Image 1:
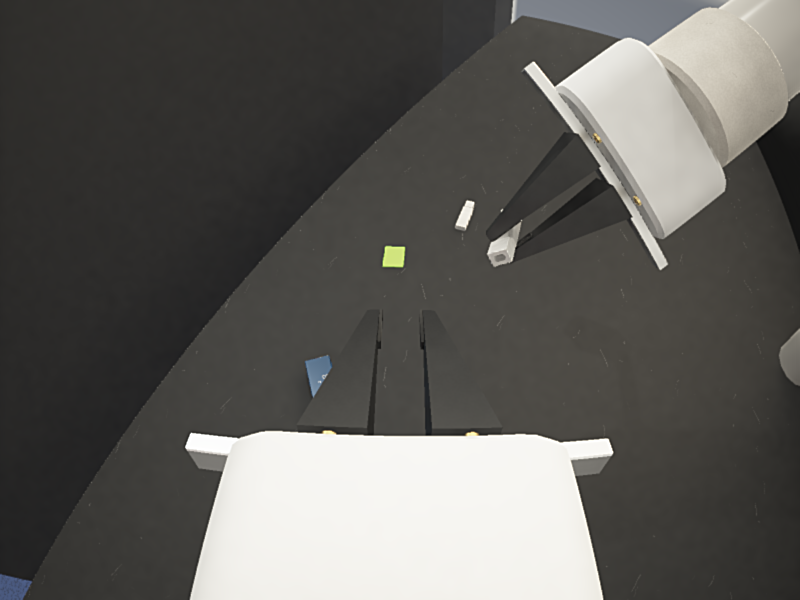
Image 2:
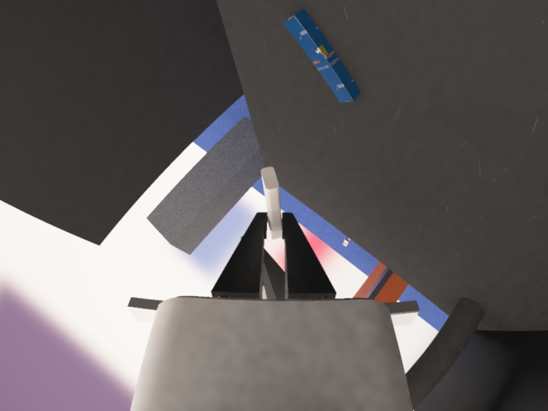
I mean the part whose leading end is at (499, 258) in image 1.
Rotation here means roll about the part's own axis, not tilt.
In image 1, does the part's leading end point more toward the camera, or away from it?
Toward
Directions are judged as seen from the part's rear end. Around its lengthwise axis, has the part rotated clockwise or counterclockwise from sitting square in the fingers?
Counterclockwise
